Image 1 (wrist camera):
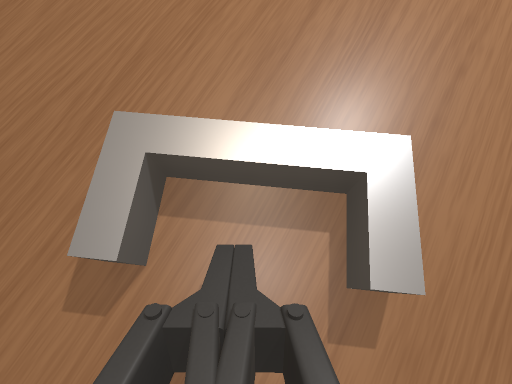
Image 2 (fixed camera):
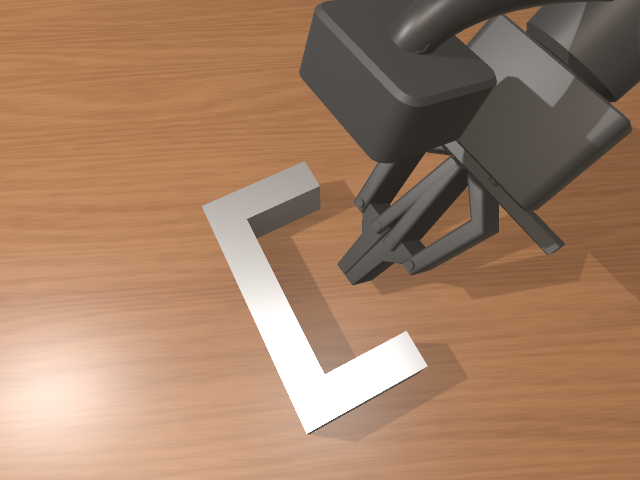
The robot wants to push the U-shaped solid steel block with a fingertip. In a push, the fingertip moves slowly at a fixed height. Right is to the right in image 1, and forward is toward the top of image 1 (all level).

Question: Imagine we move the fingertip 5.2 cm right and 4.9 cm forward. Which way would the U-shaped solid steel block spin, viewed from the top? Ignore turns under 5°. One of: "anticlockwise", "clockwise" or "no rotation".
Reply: anticlockwise

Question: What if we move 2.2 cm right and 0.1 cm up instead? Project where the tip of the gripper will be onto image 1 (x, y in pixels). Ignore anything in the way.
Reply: (289, 264)

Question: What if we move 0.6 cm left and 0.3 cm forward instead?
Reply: (221, 256)

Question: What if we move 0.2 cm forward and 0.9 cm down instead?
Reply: (237, 263)
